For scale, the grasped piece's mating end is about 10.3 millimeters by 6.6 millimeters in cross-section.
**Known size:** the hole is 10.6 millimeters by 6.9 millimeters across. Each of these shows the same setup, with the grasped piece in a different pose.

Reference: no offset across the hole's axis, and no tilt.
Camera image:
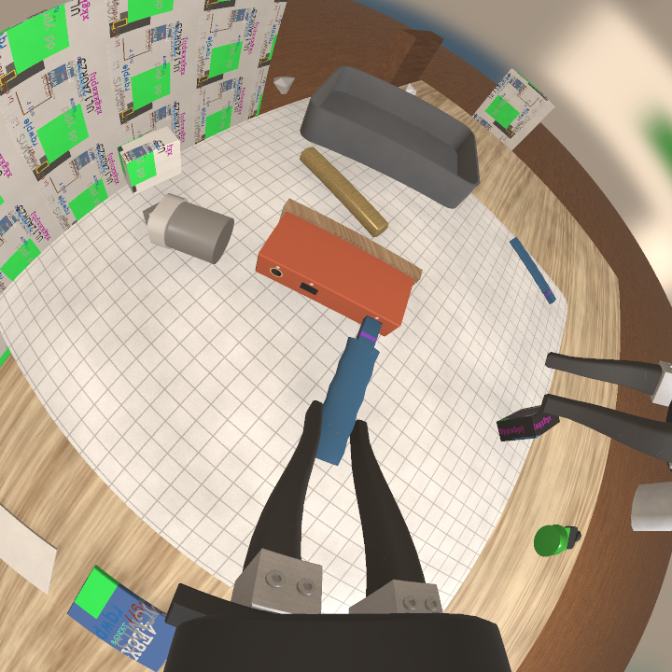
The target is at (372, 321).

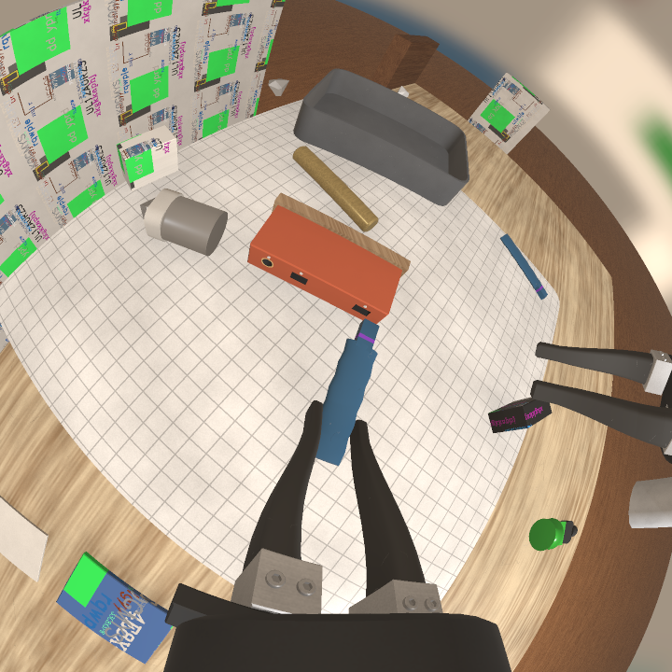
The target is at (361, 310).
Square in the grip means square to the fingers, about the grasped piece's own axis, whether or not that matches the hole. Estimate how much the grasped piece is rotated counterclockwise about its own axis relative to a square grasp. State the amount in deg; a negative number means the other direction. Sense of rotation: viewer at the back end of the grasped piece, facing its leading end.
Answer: 0
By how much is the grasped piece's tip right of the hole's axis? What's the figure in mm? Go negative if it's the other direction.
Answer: +7.9
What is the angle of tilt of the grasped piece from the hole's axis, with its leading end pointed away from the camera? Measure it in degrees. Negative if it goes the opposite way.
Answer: +3
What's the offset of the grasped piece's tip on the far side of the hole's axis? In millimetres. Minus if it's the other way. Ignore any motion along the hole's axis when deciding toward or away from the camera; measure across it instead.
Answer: +2.3
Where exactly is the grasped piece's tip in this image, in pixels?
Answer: (370, 324)
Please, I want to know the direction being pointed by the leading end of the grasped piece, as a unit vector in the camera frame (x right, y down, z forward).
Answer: [0.33, -0.82, 0.47]

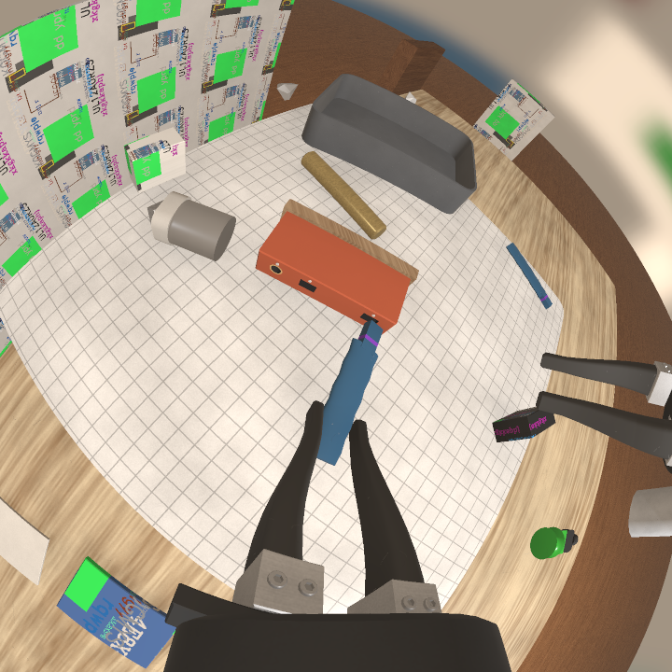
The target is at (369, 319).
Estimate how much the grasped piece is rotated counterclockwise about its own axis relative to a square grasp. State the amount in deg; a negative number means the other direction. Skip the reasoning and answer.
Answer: -16
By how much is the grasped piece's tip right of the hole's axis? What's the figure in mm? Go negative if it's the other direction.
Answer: +4.2
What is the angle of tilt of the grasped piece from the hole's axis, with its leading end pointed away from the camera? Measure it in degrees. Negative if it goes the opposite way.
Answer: +2
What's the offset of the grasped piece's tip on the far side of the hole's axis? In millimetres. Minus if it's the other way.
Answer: +1.3
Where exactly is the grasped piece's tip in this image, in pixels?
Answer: (374, 325)
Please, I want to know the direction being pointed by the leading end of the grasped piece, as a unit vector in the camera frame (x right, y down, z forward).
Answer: [0.37, -0.80, 0.47]

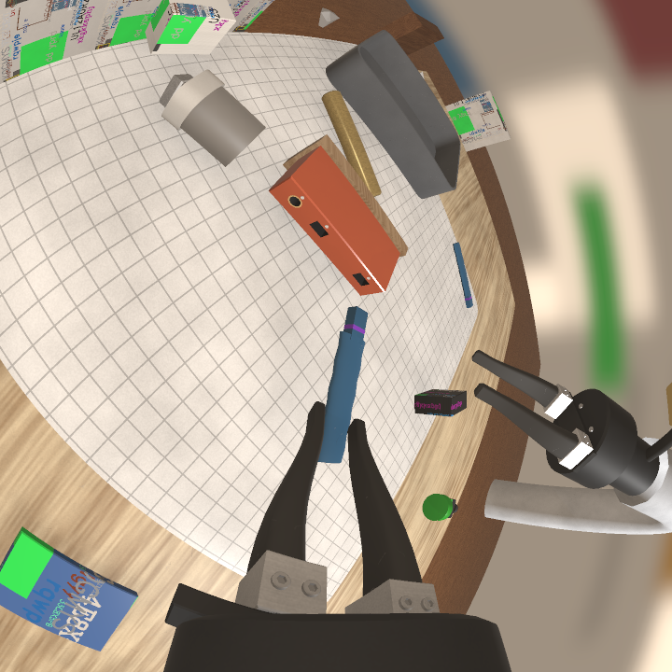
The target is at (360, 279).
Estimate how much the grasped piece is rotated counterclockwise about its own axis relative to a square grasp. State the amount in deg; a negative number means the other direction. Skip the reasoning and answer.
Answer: -31
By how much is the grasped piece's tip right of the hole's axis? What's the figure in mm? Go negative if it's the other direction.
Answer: +6.0
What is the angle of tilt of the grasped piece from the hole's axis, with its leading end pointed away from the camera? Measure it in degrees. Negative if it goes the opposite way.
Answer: -11
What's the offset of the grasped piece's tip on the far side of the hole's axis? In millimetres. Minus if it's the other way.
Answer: -5.5
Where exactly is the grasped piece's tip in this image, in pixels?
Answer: (358, 309)
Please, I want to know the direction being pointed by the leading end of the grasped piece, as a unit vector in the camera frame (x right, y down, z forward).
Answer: [0.20, -0.95, 0.25]

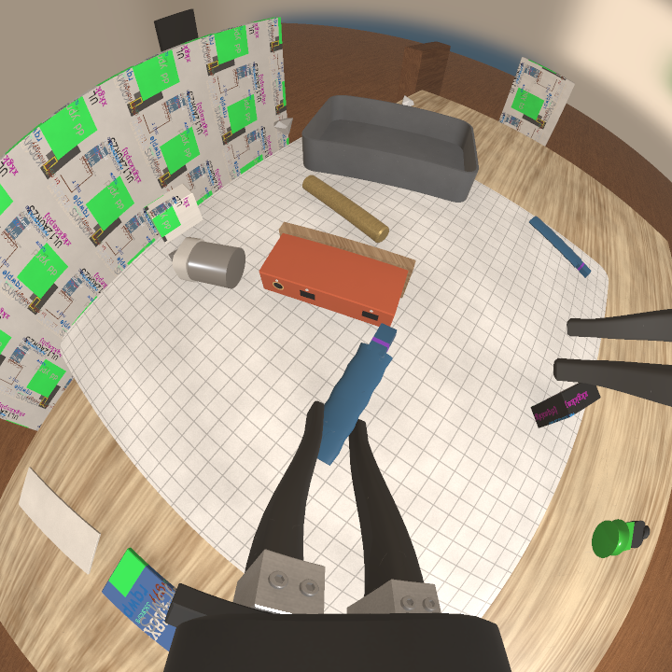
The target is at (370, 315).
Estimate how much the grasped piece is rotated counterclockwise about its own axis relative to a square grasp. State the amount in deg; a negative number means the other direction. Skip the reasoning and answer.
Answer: +25
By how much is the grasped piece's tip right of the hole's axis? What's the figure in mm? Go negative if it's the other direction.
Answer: +13.6
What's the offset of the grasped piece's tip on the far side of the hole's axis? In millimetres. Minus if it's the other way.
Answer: -7.2
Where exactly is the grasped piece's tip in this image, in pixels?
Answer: (389, 328)
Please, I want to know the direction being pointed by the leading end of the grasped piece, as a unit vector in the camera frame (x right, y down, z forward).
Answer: [0.50, -0.77, 0.38]

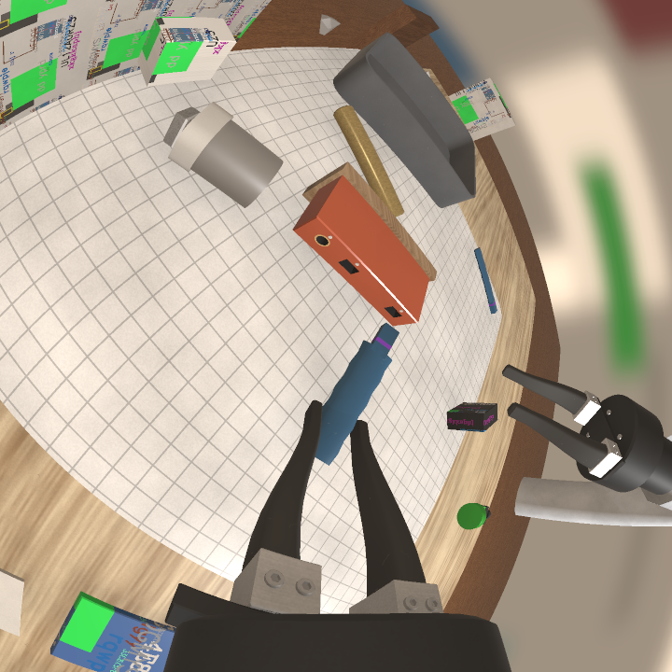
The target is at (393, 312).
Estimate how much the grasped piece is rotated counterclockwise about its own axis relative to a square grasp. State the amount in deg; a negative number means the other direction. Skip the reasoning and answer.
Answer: 0
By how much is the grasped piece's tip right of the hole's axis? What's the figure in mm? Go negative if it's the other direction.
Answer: +1.6
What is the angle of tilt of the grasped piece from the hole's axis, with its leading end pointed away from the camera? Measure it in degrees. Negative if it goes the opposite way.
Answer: -1
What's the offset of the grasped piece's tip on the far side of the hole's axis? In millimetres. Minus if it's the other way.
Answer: +0.5
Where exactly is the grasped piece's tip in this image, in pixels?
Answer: (390, 328)
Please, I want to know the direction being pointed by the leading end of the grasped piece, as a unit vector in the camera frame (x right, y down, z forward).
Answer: [0.51, -0.78, 0.36]

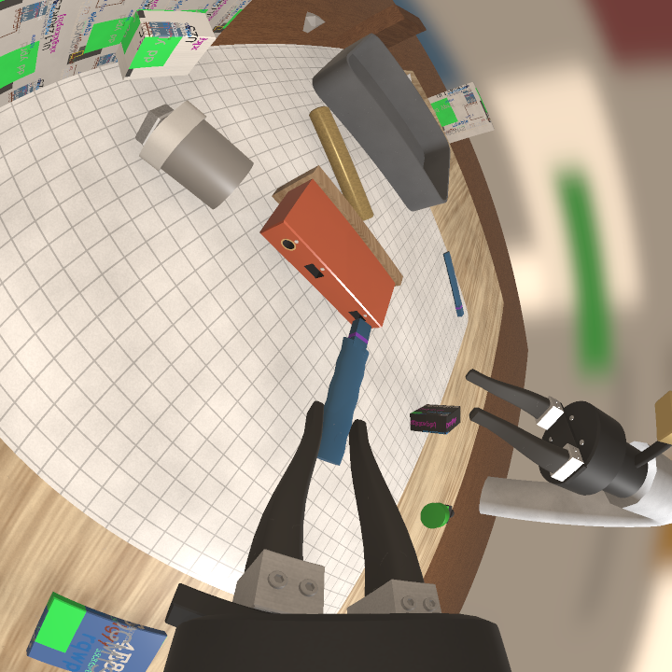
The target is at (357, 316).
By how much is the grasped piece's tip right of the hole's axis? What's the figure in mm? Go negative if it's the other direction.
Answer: +4.4
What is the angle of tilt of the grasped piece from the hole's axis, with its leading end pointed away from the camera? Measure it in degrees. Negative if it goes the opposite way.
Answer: +4
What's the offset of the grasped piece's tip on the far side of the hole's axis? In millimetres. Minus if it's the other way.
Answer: +1.7
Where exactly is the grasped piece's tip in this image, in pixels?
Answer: (362, 323)
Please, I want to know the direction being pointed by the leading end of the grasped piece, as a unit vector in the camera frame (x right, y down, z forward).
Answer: [0.25, -0.83, 0.50]

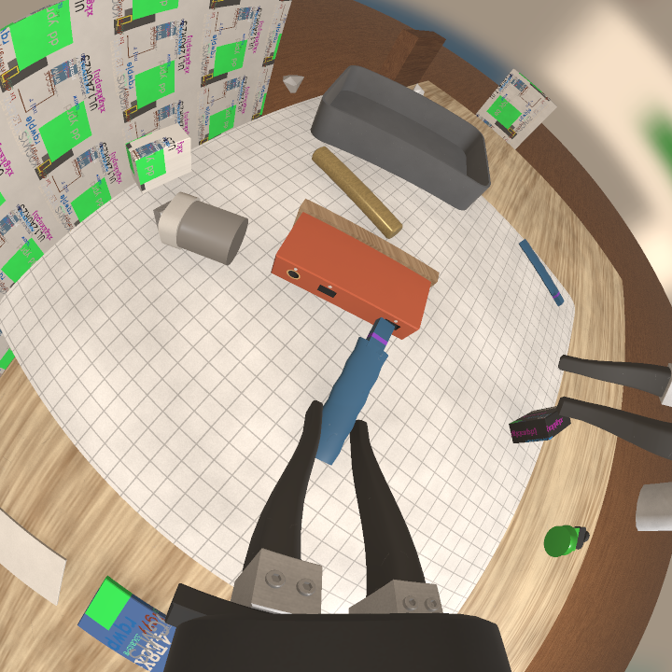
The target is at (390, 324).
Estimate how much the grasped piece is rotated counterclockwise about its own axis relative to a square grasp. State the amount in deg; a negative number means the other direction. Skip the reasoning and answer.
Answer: -5
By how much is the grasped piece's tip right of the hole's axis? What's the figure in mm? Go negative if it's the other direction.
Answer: -3.2
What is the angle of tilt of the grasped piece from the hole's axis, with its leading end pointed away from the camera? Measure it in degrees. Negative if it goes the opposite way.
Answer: -5
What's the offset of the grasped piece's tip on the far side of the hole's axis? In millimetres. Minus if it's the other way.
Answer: -3.3
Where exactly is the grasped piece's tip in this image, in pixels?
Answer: (385, 322)
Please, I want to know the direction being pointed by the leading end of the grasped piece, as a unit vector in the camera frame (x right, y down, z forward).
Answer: [0.46, -0.83, 0.31]
